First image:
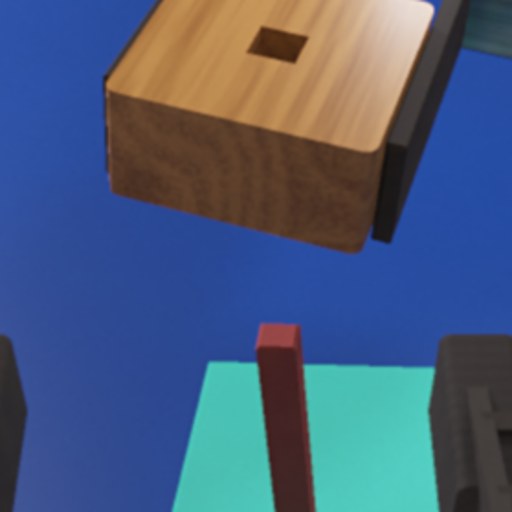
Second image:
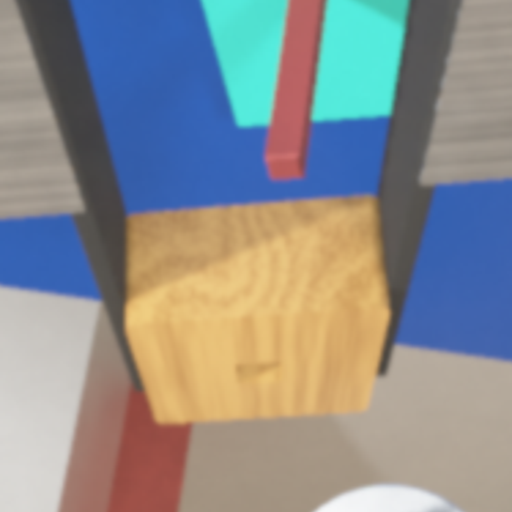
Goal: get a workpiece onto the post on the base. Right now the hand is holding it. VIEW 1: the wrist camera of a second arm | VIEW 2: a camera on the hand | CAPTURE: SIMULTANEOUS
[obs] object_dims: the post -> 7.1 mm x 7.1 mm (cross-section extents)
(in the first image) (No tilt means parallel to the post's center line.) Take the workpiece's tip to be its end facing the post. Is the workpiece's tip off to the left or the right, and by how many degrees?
The left, 8°
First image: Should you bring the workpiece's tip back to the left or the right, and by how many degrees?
The right, 8°
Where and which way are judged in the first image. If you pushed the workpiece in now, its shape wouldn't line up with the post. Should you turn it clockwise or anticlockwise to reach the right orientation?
Turn it anticlockwise.
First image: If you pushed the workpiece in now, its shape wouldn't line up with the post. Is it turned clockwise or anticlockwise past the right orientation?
It's turned clockwise past it.
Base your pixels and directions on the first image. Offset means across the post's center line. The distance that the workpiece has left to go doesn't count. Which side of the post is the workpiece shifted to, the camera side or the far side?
The far side, 10.7 mm.
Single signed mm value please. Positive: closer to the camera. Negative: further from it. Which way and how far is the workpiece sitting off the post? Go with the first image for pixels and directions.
-10.7
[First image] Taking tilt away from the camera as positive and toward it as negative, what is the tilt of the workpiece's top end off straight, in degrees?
-7°
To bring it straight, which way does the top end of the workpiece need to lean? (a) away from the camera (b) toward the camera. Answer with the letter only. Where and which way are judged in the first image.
a
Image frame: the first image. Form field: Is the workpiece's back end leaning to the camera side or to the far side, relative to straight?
The back end leans 7° to the camera side.
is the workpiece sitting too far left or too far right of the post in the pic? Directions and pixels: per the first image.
too far right
